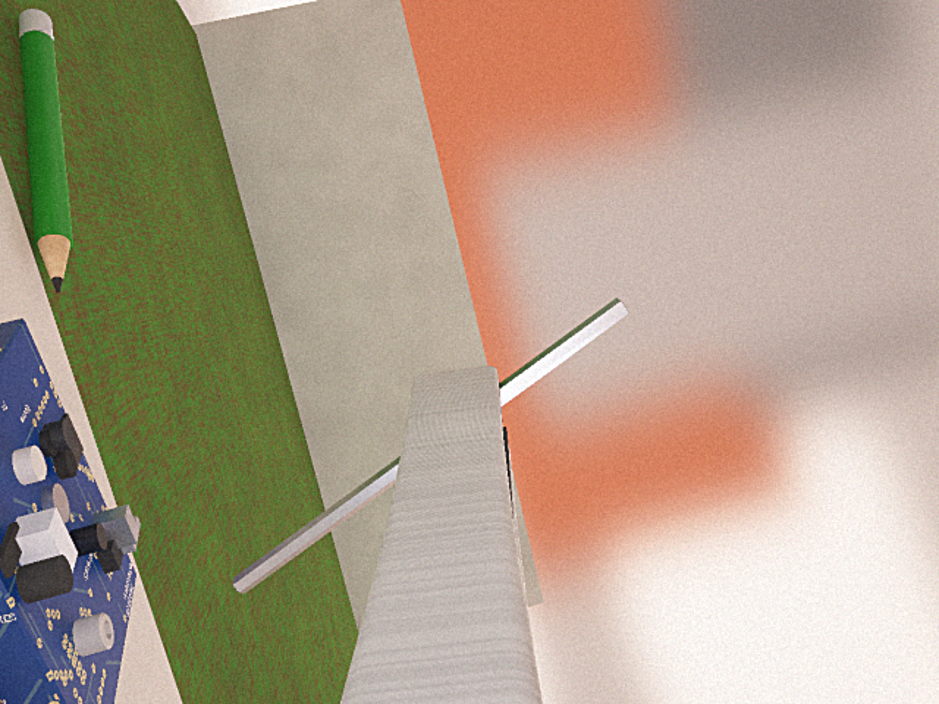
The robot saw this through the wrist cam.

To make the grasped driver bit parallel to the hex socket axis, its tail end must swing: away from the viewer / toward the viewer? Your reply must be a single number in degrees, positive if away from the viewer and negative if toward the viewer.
16
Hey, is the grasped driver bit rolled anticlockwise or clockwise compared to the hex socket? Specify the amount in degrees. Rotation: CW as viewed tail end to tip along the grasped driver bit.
Can't tell exactly from this view: somewhere between 9 degrees clockwise and 26 degrees anticlockwise. I'd look again from closer, or from another side.
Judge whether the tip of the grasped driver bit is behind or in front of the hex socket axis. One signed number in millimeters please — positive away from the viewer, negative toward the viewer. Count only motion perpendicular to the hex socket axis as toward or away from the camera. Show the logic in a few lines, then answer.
Tip at (237, 586), hex socket at (108, 630)
Gap along the axis ≈ 26.1 mm
Pushed straight in, it lands at (80, 631)
Its miss has a component of 27.4 px toward the viewer
Scale that way ≈ 2.04 px/mm
Offset = 27.4 / 2.04 = 13.4 mm
Answer: -13.4
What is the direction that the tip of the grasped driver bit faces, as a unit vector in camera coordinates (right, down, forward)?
[-0.80, 0.59, 0.07]
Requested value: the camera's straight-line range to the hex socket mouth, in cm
17.8 cm
